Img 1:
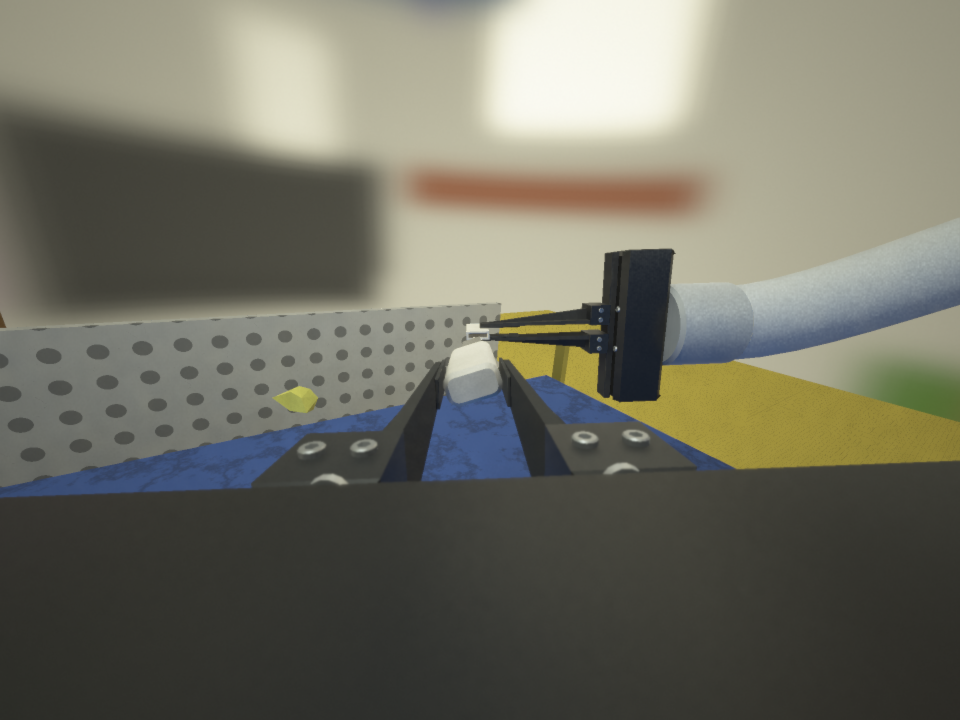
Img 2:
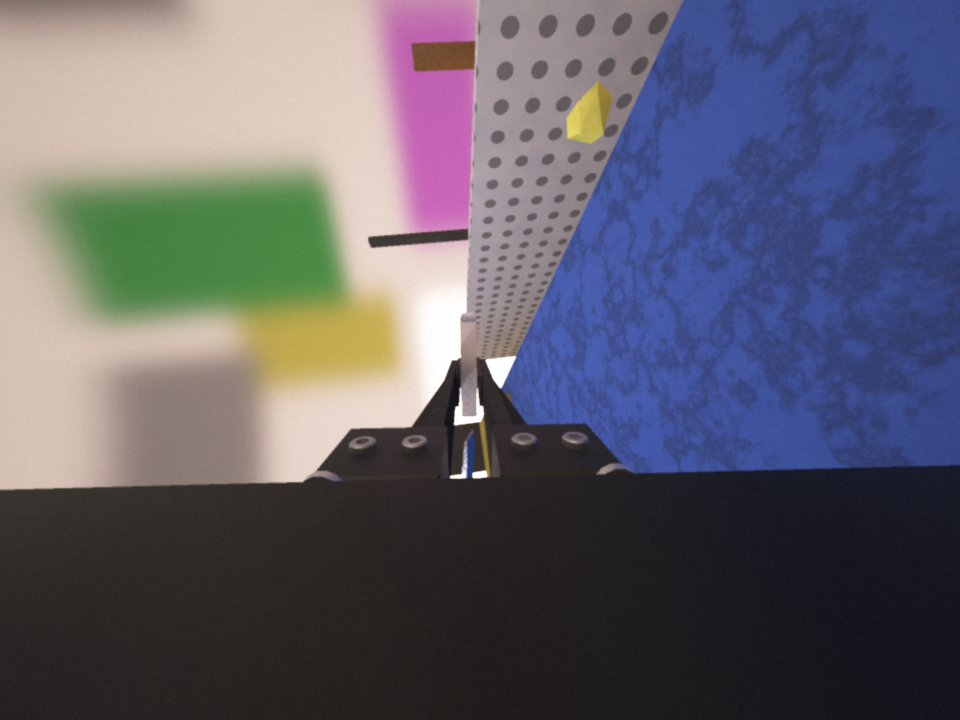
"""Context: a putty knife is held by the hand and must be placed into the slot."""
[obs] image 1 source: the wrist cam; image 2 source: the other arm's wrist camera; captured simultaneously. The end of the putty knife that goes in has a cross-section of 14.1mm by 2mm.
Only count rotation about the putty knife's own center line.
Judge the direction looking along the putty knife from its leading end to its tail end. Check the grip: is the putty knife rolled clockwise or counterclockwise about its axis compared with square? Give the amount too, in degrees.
Clockwise, 16°

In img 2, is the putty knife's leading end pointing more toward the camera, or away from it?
Toward

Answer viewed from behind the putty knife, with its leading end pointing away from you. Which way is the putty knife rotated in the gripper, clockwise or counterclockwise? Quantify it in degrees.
Counterclockwise, 16°

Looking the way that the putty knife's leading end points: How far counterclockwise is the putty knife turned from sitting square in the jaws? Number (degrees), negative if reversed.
16

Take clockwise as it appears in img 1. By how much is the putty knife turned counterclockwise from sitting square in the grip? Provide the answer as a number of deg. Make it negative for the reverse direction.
16
